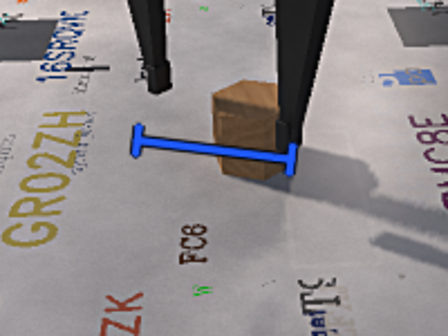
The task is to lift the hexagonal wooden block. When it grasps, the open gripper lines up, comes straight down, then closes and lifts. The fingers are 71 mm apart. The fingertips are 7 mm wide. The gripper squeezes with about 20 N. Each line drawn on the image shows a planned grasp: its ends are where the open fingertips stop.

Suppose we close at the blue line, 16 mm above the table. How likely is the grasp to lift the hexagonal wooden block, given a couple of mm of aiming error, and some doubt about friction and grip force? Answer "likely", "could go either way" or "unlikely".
unlikely
